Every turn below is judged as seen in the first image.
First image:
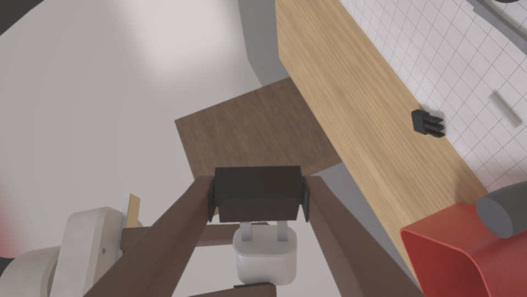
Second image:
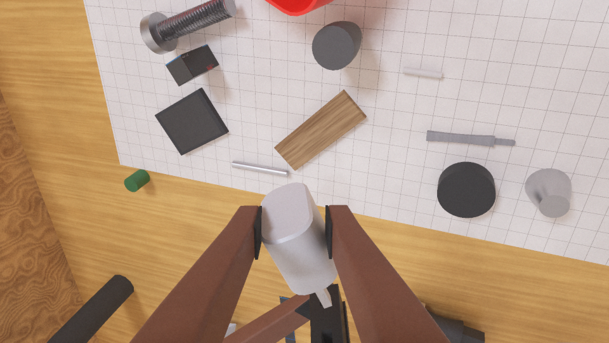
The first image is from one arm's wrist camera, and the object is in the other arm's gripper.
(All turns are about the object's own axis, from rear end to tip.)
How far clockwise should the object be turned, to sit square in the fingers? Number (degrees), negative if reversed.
-4
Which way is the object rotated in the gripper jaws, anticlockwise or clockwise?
Clockwise
